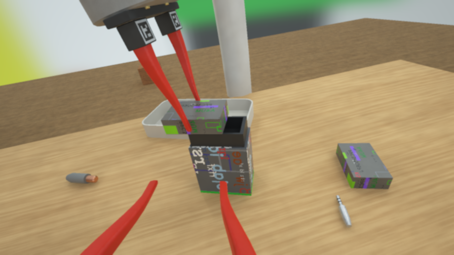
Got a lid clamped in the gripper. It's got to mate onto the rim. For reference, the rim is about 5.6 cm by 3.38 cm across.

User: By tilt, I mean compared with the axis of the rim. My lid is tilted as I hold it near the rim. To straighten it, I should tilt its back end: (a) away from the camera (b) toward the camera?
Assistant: a
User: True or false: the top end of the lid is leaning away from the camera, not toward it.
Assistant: False
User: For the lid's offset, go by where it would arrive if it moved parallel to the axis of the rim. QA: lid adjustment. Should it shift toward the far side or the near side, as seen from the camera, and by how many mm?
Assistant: Near side, 8 mm
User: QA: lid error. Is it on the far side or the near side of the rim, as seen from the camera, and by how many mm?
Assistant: Far side, 8 mm
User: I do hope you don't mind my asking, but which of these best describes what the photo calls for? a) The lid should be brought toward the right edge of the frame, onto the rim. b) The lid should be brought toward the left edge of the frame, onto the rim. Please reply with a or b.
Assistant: a
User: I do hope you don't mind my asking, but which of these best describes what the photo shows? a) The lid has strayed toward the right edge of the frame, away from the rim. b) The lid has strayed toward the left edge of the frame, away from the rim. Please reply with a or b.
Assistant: b
